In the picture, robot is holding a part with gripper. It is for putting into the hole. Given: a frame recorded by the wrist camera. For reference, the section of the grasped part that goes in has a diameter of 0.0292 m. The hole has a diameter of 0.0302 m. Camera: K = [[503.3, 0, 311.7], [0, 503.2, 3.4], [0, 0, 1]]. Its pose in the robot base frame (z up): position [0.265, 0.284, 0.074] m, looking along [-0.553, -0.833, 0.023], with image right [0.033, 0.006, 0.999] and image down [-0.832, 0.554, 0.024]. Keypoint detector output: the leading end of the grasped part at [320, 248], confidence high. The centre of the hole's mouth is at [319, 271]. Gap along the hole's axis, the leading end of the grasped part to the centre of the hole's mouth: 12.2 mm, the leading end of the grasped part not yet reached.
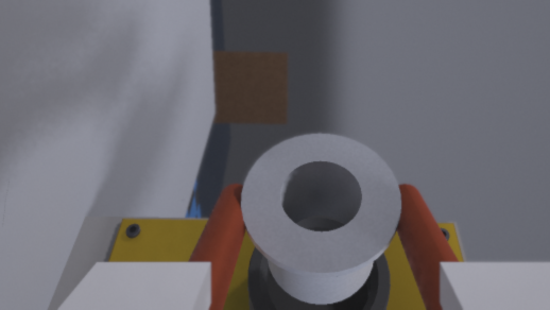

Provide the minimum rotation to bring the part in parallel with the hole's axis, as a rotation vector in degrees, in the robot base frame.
[0, -2, 0]
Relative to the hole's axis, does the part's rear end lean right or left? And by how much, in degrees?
Left, 2°
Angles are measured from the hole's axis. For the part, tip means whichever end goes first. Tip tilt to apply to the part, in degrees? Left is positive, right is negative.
+2°
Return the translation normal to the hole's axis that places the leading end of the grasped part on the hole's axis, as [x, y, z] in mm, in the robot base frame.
[0.0, -0.2, 0.2]
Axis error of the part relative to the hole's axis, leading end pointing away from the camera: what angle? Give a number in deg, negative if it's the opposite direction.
0
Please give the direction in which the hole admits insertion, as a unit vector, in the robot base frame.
[-1.00, 0.00, 0.00]
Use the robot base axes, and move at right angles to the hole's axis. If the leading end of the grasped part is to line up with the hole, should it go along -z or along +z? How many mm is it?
+z, 0.2 mm
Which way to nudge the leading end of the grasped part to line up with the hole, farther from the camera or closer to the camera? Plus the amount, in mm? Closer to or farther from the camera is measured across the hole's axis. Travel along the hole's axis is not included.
Farther, 0.2 mm
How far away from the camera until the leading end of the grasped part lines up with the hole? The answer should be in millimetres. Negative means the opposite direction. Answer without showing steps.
0.2
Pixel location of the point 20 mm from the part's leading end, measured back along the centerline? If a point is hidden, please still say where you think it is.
[320, 203]
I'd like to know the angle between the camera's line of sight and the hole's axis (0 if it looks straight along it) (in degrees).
28°
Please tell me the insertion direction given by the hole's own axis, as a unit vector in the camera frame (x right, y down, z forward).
[-0.03, 0.83, 0.55]
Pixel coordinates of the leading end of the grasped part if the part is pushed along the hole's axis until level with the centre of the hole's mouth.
[318, 272]
